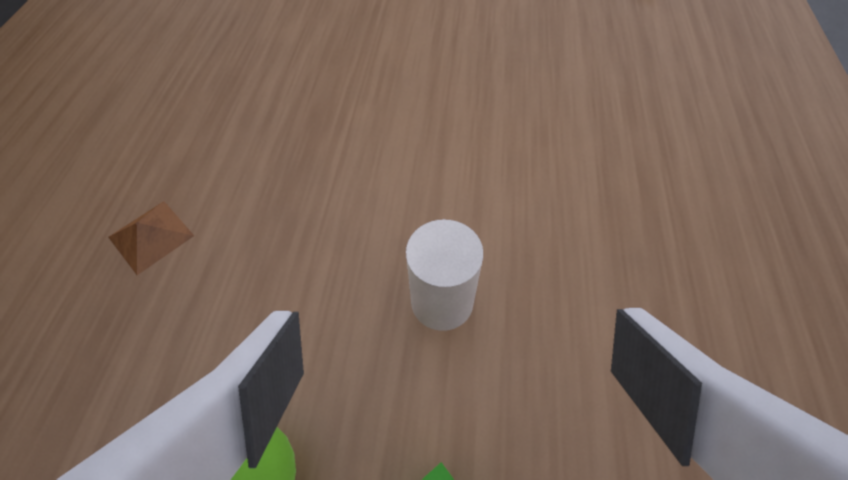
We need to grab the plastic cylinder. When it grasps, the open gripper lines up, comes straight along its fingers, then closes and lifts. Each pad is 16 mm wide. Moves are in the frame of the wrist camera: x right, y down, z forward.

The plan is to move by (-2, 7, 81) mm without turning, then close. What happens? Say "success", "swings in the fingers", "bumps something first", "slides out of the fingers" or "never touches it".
slides out of the fingers
